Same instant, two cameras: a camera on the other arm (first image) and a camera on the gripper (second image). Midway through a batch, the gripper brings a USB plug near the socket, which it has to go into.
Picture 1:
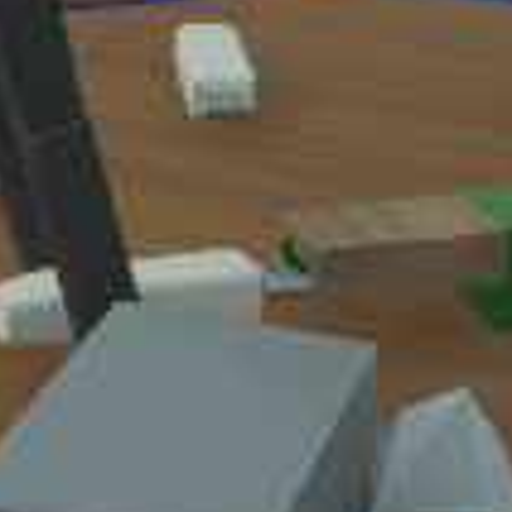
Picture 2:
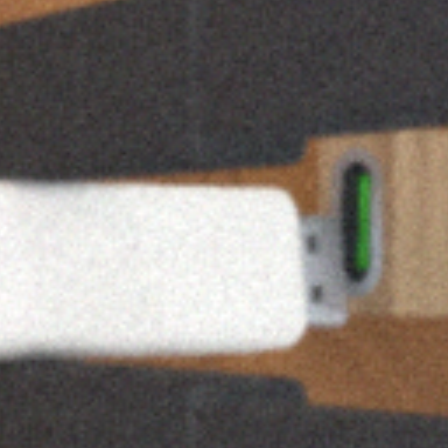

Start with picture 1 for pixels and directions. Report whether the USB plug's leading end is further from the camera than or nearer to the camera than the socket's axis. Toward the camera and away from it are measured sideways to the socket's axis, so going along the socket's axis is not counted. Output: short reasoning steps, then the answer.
Picture 1: tip at (298, 278), socket at (295, 257)
Picture 2: tip at (333, 271), socket at (356, 222)
Let g be the gap along the axis, d the offset away from picture 1's camera, and s the offset downward in picture 1
s ≈ 2.8 mm
In picture 1 it looks -0.2 mm out along the axis: 0.92 g + 0.38 d = -0.2
In picture 2 it looks 3.6 mm across the axis (down is positive): -0.88 d + 0.48 s = 3.6
Solving: g = 0.8 mm, d = -2.6 mm
Final answer: nearer

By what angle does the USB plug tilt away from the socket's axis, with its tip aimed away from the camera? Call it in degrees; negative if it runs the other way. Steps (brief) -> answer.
If it were straight, the USB plug would be seen about 67° from end-on
It's seen about 67° from end-on
Its tail end leans 67 - 67 = 0°
Final answer: 0

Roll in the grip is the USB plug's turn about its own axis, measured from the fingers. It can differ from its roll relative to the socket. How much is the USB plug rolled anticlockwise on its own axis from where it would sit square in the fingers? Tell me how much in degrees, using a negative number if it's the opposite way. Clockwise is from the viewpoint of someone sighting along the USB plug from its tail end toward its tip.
7

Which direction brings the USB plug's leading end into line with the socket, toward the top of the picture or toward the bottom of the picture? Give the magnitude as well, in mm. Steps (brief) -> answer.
Tip at (298, 278), socket at (295, 257)
Gap along the axis ≈ 0.9 mm
Pushed straight in, it lands at (305, 277)
Its miss has a component of 21.1 px toward the bottom of the picture
Scale that way ≈ 7.63 px/mm
Offset = 21.1 / 7.63 = 2.8 mm
Final answer: 2.8 mm up

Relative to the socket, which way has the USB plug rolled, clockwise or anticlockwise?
anticlockwise

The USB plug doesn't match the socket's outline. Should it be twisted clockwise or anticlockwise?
clockwise
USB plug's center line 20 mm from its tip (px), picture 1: (153, 296)
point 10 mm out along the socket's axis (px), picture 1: (223, 265)
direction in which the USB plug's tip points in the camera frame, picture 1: [0.90, -0.11, 0.42]
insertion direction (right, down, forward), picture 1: [0.91, -0.10, 0.41]
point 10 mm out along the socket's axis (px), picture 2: (259, 218)
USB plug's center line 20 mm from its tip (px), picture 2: (131, 271)
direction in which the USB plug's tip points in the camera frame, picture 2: [0.77, 0.00, 0.64]
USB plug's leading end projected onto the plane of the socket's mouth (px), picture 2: (342, 271)

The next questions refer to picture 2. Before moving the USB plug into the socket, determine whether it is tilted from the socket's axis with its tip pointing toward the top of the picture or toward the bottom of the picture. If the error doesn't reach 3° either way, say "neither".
neither
